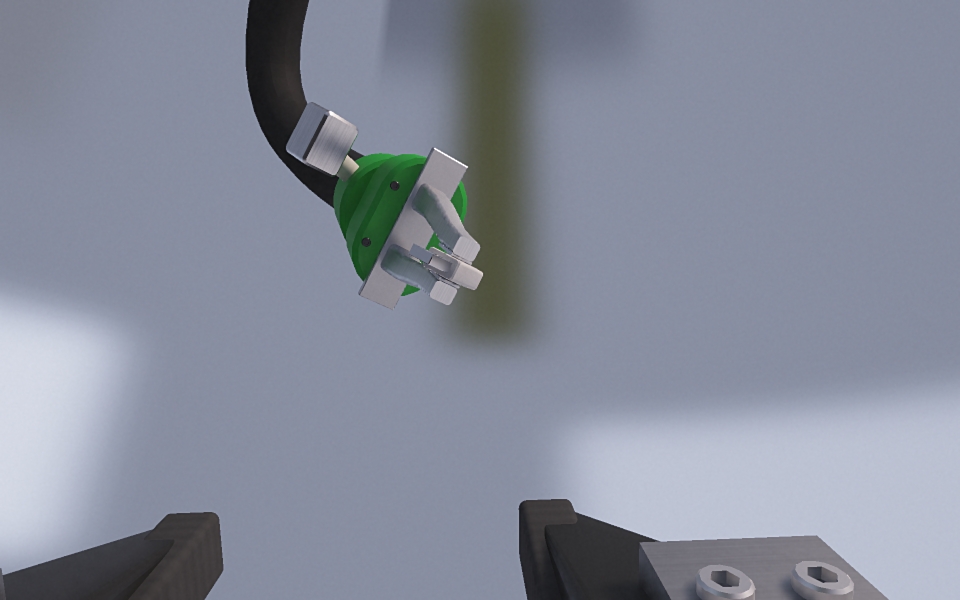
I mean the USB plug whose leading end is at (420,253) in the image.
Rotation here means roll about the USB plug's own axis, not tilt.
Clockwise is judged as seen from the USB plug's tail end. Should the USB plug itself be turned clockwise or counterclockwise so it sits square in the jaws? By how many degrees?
counterclockwise, 3.4°
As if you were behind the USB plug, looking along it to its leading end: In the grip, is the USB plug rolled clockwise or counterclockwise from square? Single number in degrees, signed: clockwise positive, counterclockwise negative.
3.4
